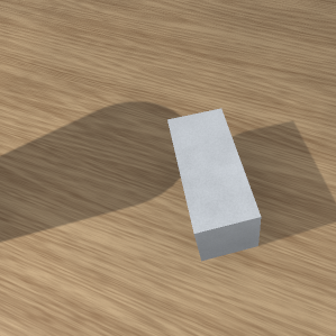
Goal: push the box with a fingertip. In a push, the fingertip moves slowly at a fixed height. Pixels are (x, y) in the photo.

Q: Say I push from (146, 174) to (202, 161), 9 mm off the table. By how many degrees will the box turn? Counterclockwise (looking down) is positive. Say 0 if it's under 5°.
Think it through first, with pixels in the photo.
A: In the photo, it goes mostly right.
The center of mass is at (211, 181). Projected to the push's height, it's at (212, 189).
The push's line passes above the center of mass.
Pushing right, above the center of mass, turns it clockwise.
Answer: -27
